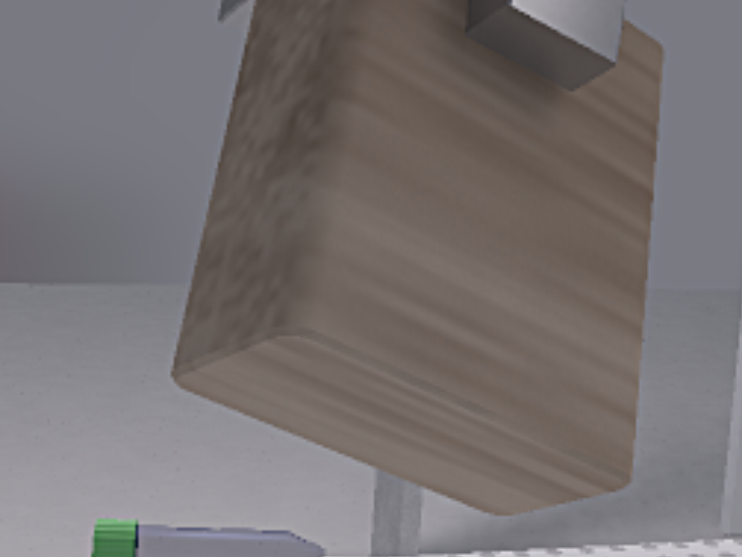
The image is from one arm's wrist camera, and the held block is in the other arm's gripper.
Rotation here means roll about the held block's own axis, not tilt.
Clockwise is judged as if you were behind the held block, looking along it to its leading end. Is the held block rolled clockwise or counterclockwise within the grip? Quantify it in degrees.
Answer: counterclockwise, 4°
